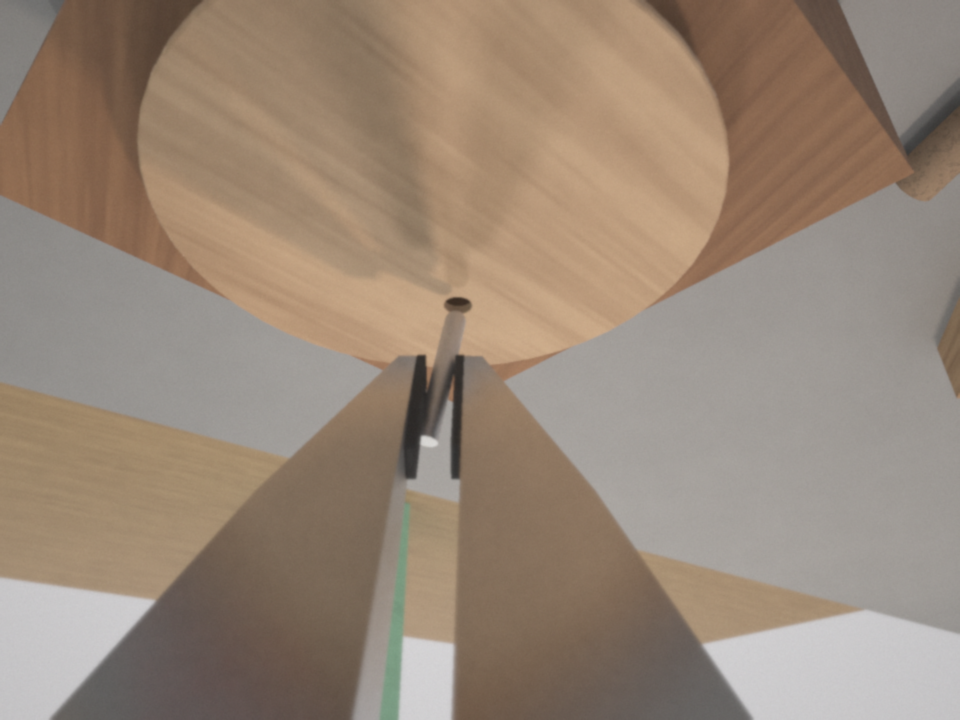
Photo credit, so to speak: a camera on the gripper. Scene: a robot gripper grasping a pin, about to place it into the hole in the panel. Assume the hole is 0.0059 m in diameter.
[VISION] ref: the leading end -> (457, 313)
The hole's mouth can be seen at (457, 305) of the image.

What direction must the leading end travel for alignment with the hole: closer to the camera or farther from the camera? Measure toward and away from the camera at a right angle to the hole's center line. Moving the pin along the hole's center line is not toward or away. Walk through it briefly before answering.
Leading end at (457, 313), hole at (457, 305)
Gap along the axis ≈ 4.0 mm
Pushed straight in, it lands at (457, 297)
Its miss has a component of 8.6 px closer to the camera
Scale that way ≈ 2.89 px/mm
Offset = 8.6 / 2.89 = 3.0 mm
Answer: farther
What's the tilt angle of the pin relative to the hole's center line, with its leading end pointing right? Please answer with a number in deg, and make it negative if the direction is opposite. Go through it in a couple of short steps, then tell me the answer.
Leading end at (457, 313)
20 mm back along its center line: (436, 397)
If it were straight, that would be at (455, 399)
The difference has a component of 18.7 px left
At about 5.31 px/mm, that's 18.7 / 5.31 = 3.5 mm
Its tail end leans asin(3.5 / 20) = 10° that way, so its leading end points right
Answer: 10
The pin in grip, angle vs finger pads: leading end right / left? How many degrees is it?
right, 10°
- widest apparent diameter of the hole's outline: 28 px
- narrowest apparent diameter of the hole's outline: 17 px
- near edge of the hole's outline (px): (458, 297)
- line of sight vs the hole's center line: 54°
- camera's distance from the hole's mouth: 15.4 cm
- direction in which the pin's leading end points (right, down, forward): [0.18, -0.83, 0.53]
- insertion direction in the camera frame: [0.00, -0.85, 0.53]
